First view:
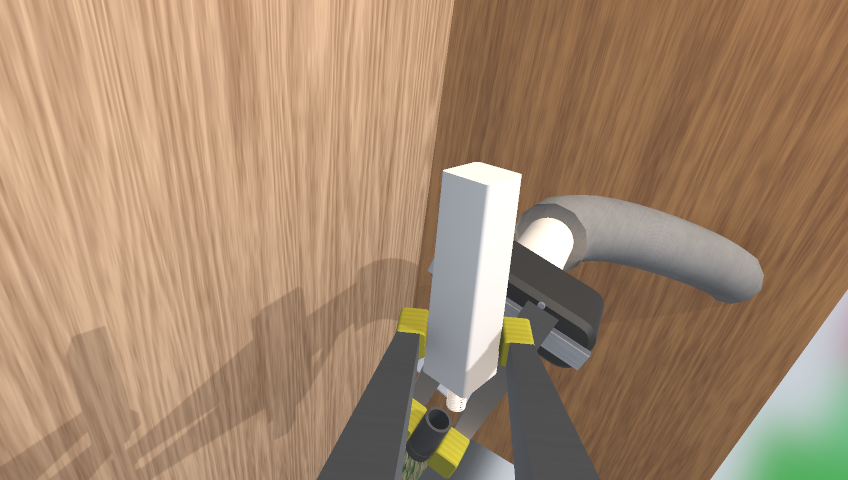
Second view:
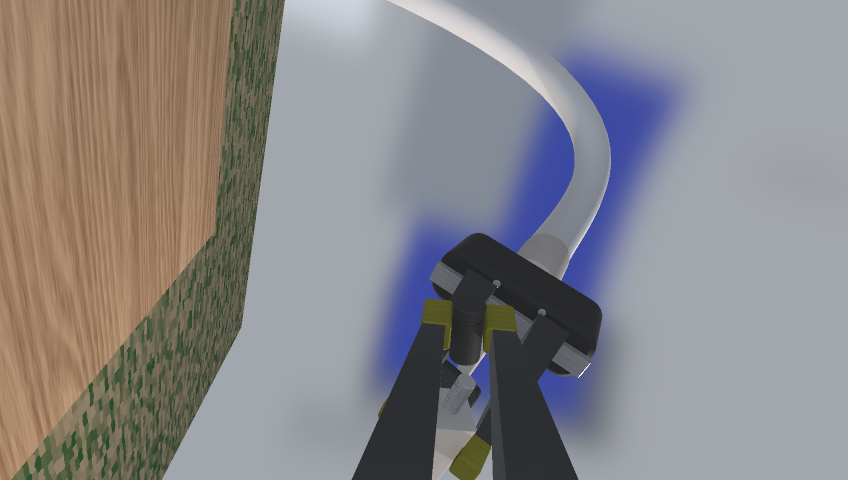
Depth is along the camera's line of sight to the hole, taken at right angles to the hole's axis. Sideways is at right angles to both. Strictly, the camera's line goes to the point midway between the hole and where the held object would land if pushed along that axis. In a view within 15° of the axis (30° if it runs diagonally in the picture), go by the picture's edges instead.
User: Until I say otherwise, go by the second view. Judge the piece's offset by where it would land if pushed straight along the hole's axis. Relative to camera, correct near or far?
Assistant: Near
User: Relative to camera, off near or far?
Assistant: Far
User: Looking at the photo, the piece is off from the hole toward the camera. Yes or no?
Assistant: No
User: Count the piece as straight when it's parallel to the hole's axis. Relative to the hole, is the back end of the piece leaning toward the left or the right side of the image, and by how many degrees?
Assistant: Toward the left side, 20 degrees
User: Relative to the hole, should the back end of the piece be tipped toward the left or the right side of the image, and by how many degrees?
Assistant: Toward the right side, 20 degrees
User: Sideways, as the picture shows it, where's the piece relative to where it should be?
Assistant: Too far right
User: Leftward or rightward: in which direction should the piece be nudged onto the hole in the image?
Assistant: Leftward
